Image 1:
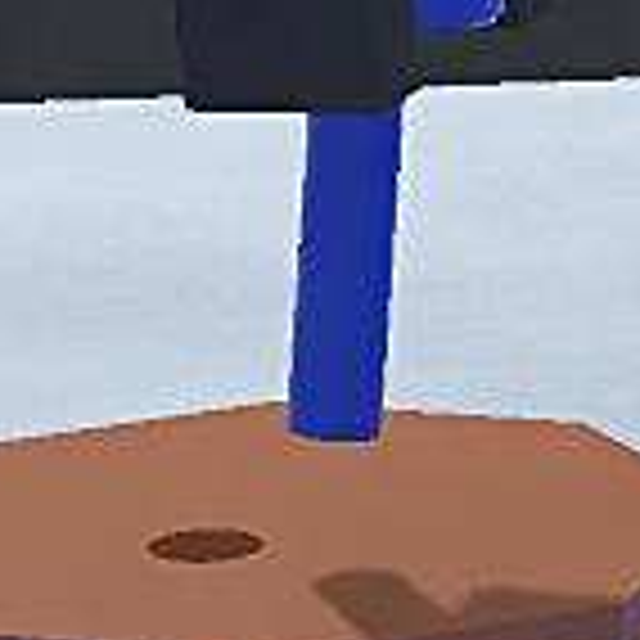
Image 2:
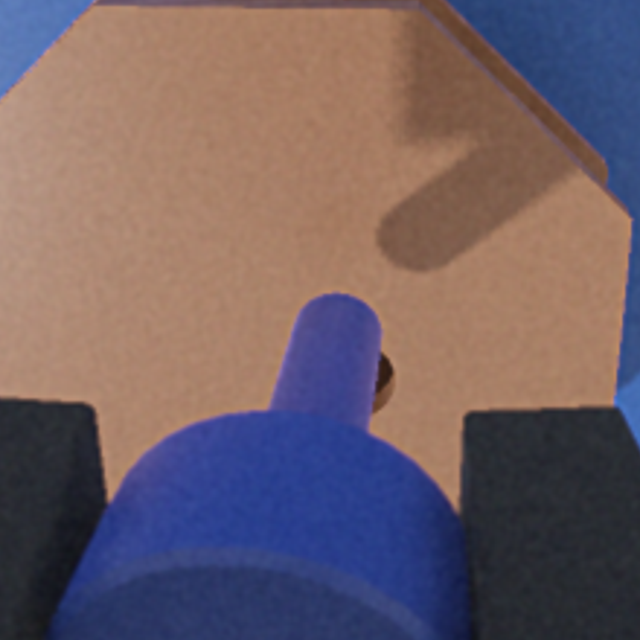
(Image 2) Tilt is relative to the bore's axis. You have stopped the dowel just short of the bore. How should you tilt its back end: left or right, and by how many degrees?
Right, 4°
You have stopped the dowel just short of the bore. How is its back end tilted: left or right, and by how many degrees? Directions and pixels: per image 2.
Left, 4°
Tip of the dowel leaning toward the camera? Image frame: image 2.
No
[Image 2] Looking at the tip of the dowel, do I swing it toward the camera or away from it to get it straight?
Toward
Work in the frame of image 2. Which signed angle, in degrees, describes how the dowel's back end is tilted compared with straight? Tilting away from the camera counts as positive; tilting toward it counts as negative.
-5°
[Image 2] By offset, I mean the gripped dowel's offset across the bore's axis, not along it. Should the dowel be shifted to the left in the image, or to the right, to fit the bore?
It should be shifted to the right.
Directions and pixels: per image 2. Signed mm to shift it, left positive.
-0.9 mm
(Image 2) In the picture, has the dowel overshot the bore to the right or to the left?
It has overshot to the left.
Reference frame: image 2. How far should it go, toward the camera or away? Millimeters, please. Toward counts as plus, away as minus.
-8.8 mm
